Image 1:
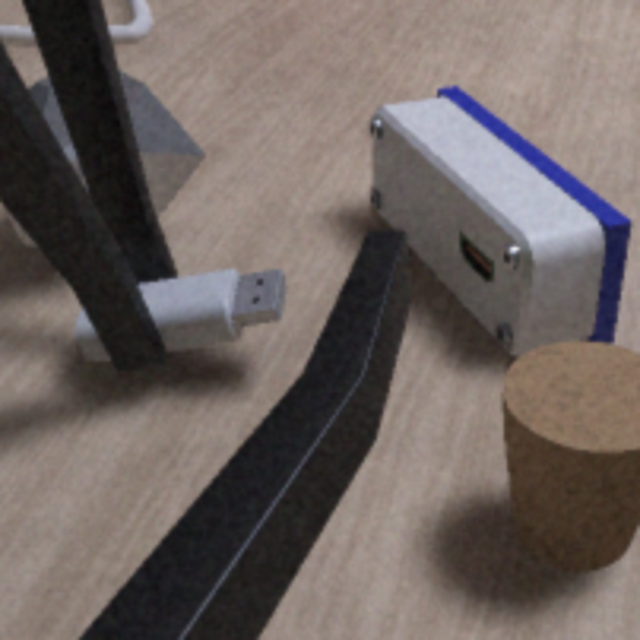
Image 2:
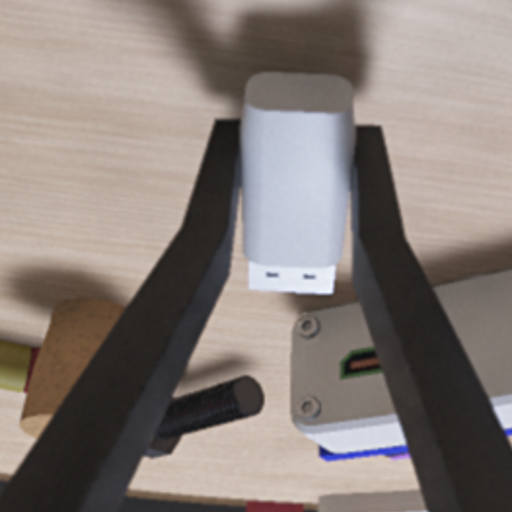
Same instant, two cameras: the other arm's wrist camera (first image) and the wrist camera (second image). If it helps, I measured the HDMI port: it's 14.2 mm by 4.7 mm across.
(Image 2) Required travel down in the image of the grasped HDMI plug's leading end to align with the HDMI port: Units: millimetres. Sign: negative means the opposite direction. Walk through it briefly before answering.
Leading end at (290, 282), HDMI port at (374, 360)
Gap along the axis ≈ 44.7 mm
Pushed straight in, it lands at (374, 366)
Its miss has a component of 6.7 px down in the image
Scale that way ≈ 4.24 px/mm
Offset = 6.7 / 4.24 = 1.6 mm
=> -1.6
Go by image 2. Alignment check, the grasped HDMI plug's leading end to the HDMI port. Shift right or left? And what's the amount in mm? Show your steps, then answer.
Leading end at (290, 282), HDMI port at (374, 360)
Gap along the axis ≈ 44.7 mm
Pushed straight in, it lands at (374, 366)
Its miss has a component of 0.7 px left
Scale that way ≈ 4.43 px/mm
Offset = 0.7 / 4.43 = 0.2 mm
=> right, 0.2 mm
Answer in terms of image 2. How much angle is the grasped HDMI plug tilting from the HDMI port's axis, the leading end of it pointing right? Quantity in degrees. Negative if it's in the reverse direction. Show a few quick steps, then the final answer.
Leading end at (290, 282)
30 mm back along its center line: (297, 147)
If it were straight, that would be at (204, 193)
The difference has a component of 87.1 px right
At about 6.58 px/mm, that's 87.1 / 6.58 = 13.2 mm
Its back end leans asin(13.2 / 30) = 26° that way, so its leading end points left
=> -26
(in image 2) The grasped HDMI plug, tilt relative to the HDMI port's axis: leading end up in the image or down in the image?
down
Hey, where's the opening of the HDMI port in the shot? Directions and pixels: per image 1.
(476, 259)
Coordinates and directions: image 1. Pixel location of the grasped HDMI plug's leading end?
(281, 296)
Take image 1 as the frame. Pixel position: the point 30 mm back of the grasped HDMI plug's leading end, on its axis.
(136, 320)
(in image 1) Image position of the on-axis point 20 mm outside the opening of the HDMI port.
(393, 277)
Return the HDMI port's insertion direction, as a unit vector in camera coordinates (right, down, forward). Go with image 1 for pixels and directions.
[0.87, -0.23, 0.44]
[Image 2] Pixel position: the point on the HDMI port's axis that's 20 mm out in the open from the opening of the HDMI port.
(342, 326)
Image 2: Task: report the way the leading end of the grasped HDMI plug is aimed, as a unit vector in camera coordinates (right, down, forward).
[0.04, 0.73, 0.68]
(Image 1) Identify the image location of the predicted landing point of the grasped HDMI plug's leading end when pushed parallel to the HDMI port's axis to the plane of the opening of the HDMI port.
(476, 253)
